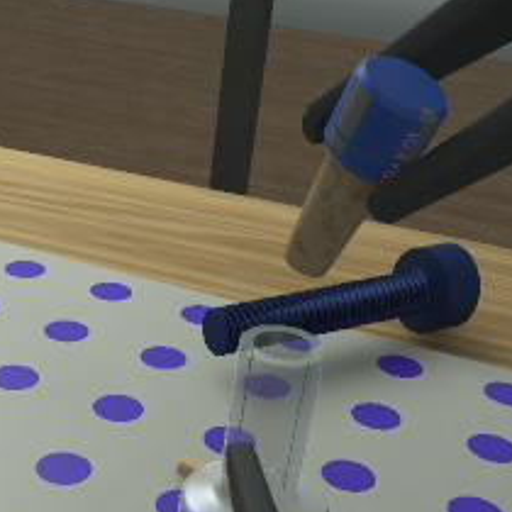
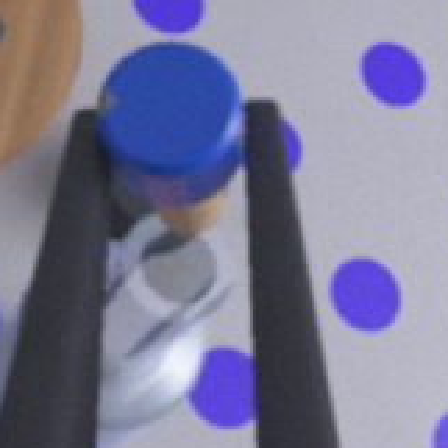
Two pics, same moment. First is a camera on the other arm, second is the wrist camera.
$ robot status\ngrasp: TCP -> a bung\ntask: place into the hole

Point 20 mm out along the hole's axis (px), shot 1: (298, 255)
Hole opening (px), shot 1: (282, 345)
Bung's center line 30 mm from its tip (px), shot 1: (382, 125)
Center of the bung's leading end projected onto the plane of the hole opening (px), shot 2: (150, 249)
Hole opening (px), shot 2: (178, 265)
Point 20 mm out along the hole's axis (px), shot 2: (219, 224)
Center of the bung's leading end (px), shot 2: (190, 203)
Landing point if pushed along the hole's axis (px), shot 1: (287, 357)
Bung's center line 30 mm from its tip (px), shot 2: (174, 128)
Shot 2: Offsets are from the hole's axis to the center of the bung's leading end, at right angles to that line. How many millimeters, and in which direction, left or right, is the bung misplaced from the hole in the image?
4.8 mm, left
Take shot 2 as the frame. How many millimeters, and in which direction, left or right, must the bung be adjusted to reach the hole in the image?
4.8 mm, right
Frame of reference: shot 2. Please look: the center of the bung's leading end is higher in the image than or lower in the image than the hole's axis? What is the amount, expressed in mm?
Higher, 2.1 mm
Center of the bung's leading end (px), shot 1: (305, 260)
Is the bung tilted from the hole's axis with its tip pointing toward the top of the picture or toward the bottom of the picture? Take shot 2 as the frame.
Up
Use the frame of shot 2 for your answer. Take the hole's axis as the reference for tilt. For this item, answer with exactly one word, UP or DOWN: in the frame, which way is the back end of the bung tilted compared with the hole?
DOWN
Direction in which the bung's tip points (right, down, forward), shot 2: [0.00, 0.29, 0.96]
